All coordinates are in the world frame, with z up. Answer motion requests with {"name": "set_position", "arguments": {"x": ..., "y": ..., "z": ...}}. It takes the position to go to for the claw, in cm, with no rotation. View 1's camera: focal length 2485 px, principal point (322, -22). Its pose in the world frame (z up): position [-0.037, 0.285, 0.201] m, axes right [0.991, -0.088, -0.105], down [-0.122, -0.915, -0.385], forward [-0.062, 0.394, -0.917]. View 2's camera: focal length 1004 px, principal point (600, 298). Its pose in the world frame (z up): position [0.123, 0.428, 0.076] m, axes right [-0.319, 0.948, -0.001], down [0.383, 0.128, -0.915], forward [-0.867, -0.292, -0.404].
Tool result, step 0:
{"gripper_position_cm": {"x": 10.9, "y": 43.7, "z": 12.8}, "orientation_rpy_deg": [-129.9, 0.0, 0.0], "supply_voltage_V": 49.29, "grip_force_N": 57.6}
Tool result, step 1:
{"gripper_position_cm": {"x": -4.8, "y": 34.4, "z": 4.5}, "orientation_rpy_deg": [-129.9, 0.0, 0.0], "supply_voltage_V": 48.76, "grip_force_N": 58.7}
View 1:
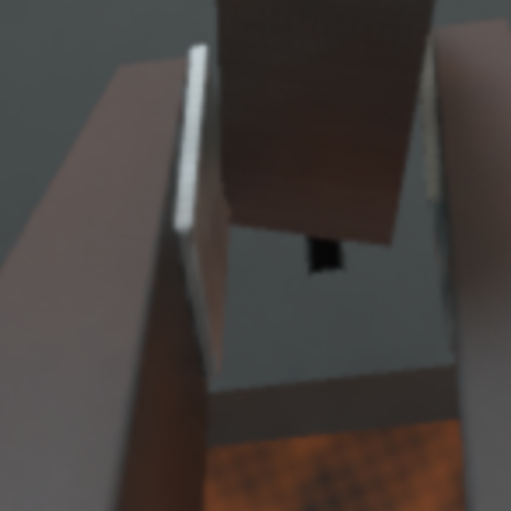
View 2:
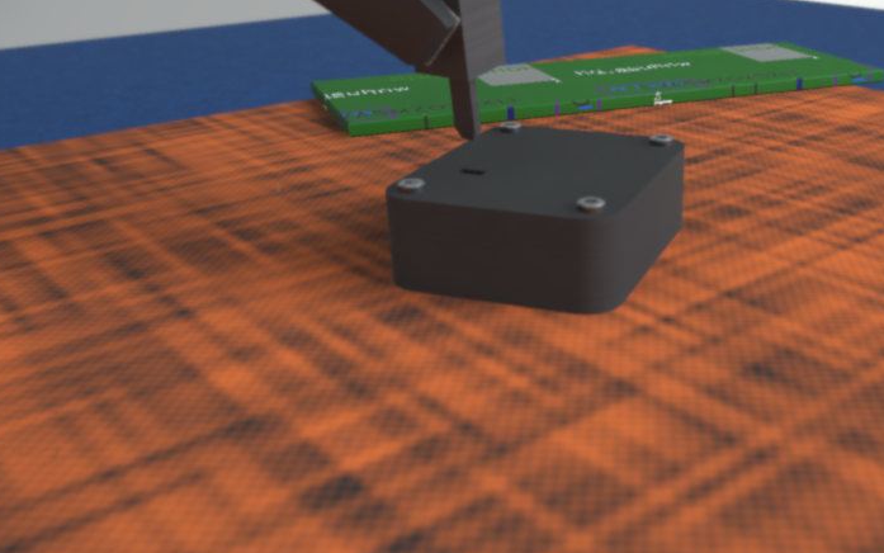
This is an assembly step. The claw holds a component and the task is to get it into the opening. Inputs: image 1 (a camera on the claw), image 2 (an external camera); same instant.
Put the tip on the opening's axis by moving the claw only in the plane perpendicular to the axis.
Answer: {"name": "set_position", "arguments": {"x": -4.8, "y": 34.4, "z": 4.5}}
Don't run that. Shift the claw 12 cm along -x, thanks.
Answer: {"name": "set_position", "arguments": {"x": -16.8, "y": 34.4, "z": 4.5}}
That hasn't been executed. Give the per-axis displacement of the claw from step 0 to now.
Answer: {"x": -15.7, "y": -9.3, "z": -8.3}
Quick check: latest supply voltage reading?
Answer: 48.76 V
